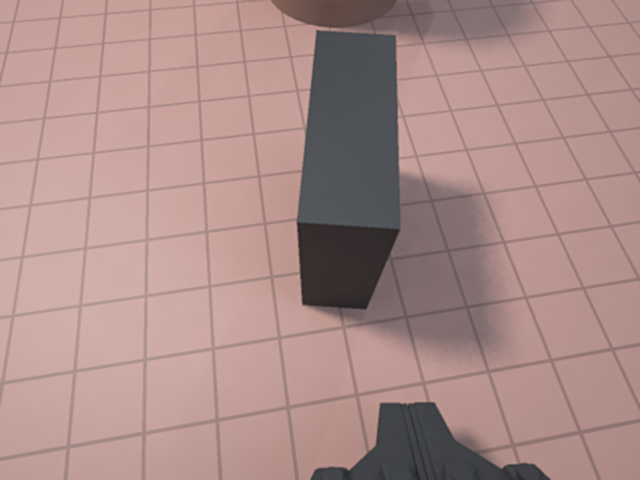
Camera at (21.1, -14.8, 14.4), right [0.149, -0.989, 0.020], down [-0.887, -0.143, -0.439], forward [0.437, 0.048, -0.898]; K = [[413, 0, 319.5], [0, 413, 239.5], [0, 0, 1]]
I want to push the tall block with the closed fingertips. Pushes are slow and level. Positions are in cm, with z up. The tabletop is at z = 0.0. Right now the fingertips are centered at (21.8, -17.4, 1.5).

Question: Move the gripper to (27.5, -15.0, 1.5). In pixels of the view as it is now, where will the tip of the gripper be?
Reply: (346, 240)

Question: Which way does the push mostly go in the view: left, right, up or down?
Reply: up

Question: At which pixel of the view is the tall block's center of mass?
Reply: (344, 184)

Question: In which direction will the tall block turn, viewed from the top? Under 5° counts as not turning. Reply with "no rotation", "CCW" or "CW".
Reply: no rotation

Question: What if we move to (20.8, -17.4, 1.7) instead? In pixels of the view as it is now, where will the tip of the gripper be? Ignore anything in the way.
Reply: (402, 467)

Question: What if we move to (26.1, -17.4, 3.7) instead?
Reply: (428, 262)
